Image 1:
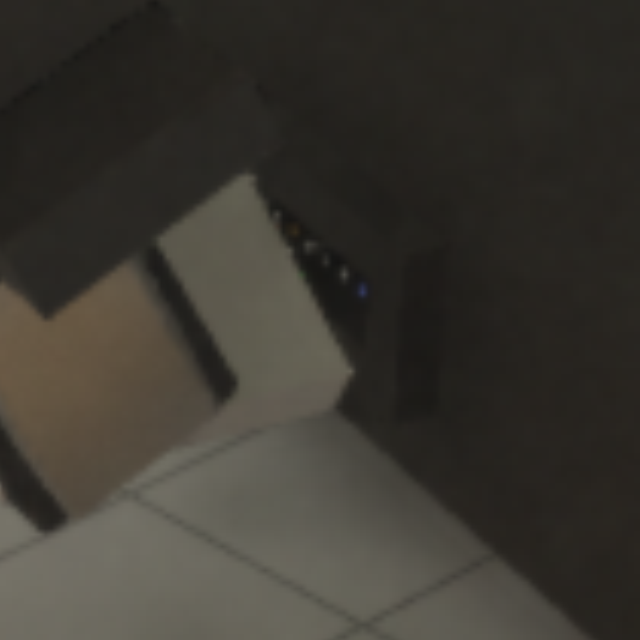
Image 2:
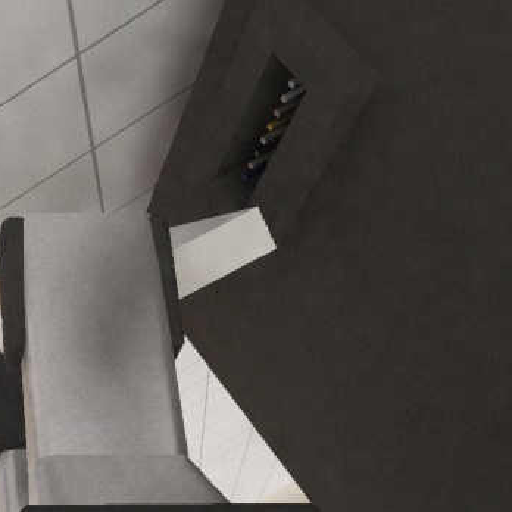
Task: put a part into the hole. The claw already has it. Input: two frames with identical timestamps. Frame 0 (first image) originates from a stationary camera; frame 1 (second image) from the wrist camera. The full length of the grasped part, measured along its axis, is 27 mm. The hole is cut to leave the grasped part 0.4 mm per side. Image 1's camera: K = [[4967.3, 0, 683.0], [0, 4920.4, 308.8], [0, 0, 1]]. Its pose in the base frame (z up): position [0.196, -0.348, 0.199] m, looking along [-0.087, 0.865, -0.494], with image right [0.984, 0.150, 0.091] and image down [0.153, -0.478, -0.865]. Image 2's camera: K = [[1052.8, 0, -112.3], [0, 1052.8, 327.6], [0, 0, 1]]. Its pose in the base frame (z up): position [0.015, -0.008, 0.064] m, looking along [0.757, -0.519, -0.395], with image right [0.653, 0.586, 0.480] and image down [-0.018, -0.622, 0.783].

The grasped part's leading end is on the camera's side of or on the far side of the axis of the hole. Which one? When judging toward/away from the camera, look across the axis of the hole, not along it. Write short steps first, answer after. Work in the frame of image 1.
Image 1: leading end at (276, 259), hole at (283, 242)
Image 2: leading end at (214, 237), hole at (255, 139)
Let g be the gap along the axis, d the offset away from image 1's camera, and s the offset downward in image 1
s ≈ 1.1 mm
In image 1 it looks 0.8 mm out along the axis: 0.89 g + 0.46 d = 0.8
In image 2 it looks 8.3 mm across the axis (down is positive): -0.84 d - 0.54 s = 8.3
Solving: g = 6.4 mm, d = -10.6 mm
So: Camera's side
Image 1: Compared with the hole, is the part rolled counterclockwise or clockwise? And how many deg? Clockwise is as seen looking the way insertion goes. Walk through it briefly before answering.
Across its leading end, its midline runs from (209, 132) to (345, 389)
Matched to the hole, that would run from (196, 190) to (360, 332)
So it's rolled about 28° clockwise
So: 28° clockwise
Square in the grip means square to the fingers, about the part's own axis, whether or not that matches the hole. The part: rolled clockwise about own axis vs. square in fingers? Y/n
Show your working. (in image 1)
Across its leading end, its midline runs from (209, 132) to (345, 389)
Square in the fingers, that would run from (196, 190) to (360, 332)
So it's rolled about 28° clockwise
So: Yes
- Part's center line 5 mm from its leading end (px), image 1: (215, 274)
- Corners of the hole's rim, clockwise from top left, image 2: (272, 51), (307, 89), (241, 214), (213, 180)
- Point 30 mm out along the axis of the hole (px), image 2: (32, 250)
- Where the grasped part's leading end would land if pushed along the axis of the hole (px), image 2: (257, 215)
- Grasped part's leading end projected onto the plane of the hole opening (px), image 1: (353, 241)
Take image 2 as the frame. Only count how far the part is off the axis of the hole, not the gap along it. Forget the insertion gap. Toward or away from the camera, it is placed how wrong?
Too far away from the camera
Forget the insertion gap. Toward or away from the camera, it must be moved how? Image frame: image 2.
Toward the camera
